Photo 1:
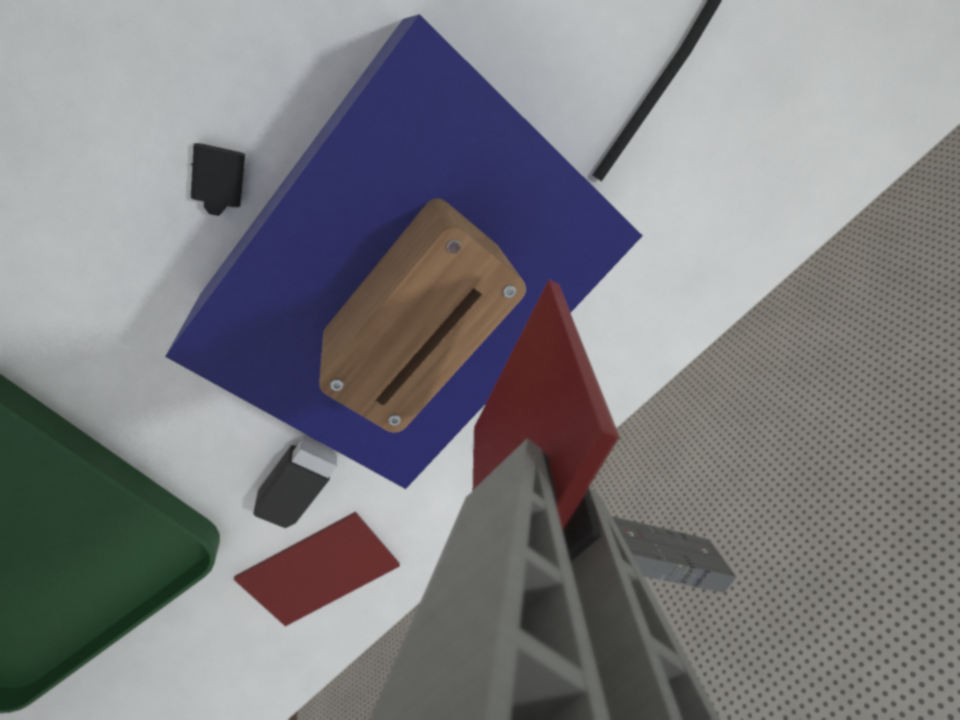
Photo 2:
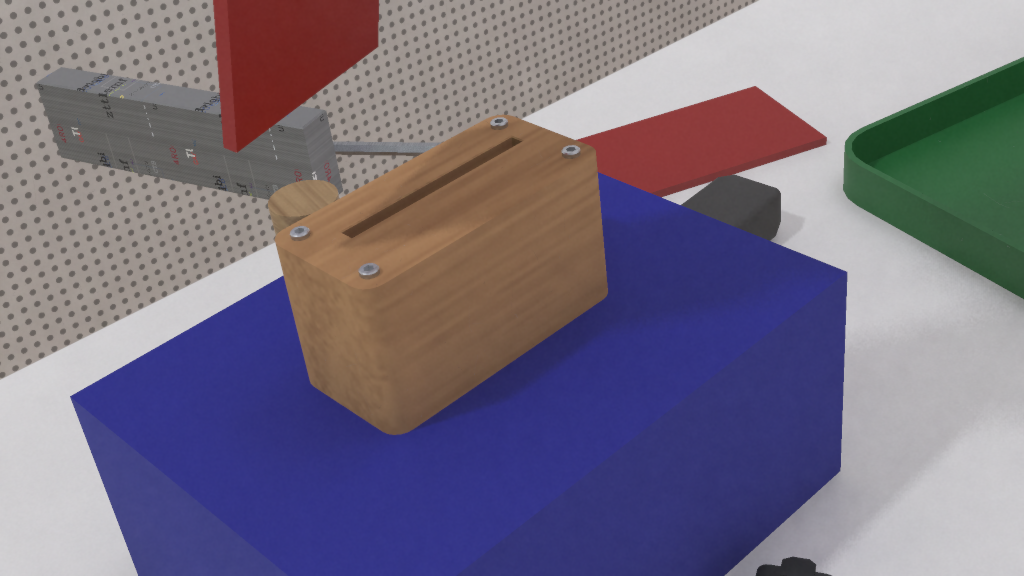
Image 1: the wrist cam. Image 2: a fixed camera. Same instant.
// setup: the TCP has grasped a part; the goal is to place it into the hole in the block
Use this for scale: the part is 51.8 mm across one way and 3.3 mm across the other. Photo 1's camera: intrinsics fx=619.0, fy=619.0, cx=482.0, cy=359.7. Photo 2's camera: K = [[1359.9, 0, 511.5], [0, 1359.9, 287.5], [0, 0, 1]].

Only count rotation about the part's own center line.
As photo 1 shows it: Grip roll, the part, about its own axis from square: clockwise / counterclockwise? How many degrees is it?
counterclockwise, 17.3 degrees
